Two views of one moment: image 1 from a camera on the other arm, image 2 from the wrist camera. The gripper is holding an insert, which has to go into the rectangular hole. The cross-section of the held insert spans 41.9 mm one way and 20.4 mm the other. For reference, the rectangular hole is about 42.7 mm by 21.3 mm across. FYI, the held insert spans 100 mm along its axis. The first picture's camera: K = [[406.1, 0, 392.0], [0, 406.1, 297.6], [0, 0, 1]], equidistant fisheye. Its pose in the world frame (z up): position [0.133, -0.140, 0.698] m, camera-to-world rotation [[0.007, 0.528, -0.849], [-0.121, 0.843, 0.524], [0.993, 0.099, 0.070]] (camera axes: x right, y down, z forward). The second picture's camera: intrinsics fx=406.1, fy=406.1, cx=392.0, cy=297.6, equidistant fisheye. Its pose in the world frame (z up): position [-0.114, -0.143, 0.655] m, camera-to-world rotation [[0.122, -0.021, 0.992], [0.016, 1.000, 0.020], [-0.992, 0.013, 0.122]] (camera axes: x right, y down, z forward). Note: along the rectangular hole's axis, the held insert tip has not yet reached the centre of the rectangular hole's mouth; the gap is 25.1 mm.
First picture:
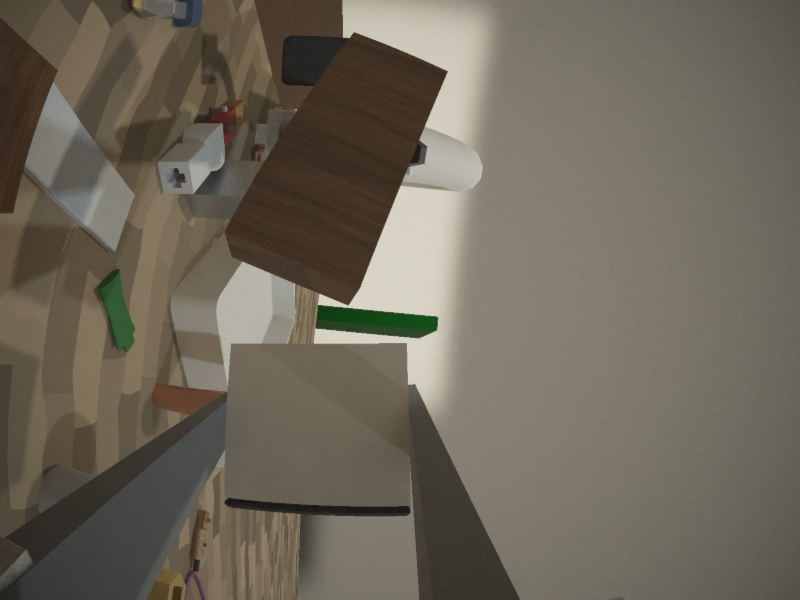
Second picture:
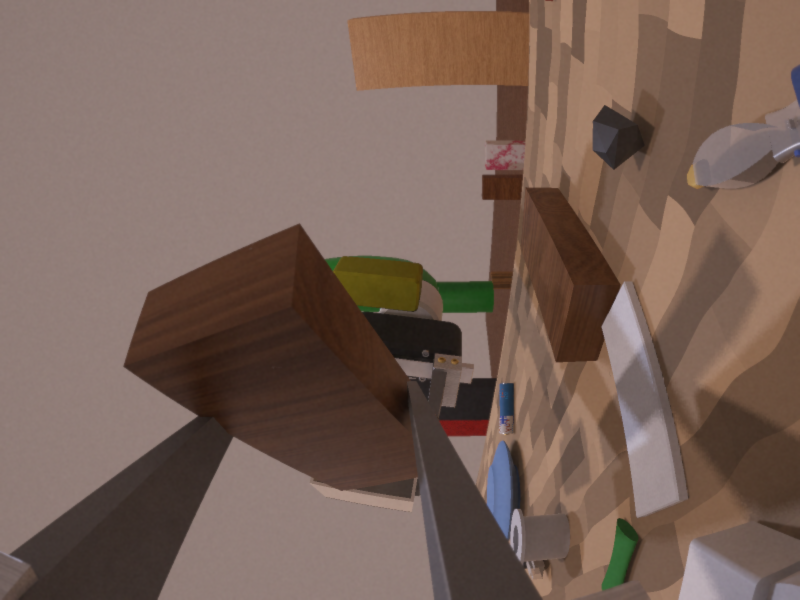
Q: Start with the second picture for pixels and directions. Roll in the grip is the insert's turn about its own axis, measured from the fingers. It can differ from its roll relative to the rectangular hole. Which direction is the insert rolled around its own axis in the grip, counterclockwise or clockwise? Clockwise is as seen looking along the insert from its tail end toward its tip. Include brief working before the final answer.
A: Across its tip, its midline runs from [340, 466] to [443, 444]
Square in the fingers, that would run from [339, 464] to [443, 446]
So it's rolled about 2° counterclockwise
So: Counterclockwise

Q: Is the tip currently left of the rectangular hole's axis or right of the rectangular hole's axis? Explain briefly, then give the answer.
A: Tip at [389, 456], rectangular hole at [365, 467]
Gap along the axis ≈ 25.1 mm
Pushed straight in, it lands at [391, 470]
Its miss has a component of 25.7 px right
Scale that way ≈ 2.31 px/mm
Offset = 25.7 / 2.31 = 11.1 mm
So: Right

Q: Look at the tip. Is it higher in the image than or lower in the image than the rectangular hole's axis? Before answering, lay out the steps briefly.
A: Tip at [389, 456], rectangular hole at [365, 467]
Gap along the axis ≈ 25.1 mm
Pushed straight in, it lands at [391, 470]
Its miss has a component of 3.1 px down in the image
Scale that way ≈ 2.19 px/mm
Offset = 3.1 / 2.19 = 1.4 mm
So: Lower

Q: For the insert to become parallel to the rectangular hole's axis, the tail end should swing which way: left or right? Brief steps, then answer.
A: Tip at [389, 456]
50 mm back along its center line: [325, 406]
If it were straight, that would be at [384, 410]
The difference has a component of 60.3 px left
At about 3.7 px/mm, that's 60.3 / 3.7 = 16.3 mm
Its tail end leans asin(16.3 / 50) = 19° that way, so its tip points right
So: Right

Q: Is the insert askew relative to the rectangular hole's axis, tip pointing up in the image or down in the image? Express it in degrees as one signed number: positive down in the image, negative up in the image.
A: 3

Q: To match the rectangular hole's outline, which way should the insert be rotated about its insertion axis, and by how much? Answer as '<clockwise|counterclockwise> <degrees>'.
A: clockwise 16

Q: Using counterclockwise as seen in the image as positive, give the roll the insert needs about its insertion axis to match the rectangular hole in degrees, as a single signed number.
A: -16
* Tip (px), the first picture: [289, 271]
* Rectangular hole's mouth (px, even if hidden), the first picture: [323, 353]
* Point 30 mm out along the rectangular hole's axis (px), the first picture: [327, 256]
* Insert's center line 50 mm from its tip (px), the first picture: [349, 148]
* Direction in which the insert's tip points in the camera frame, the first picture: [-0.31, 0.89, -0.33]
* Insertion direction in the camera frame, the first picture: [0.02, 0.94, -0.34]
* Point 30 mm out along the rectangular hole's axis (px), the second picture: [359, 449]
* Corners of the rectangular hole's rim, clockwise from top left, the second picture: [324, 436], [418, 451], [410, 498], [313, 480]
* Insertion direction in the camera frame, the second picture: [0.02, 0.59, 0.80]
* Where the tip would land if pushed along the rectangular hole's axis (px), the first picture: [284, 353]
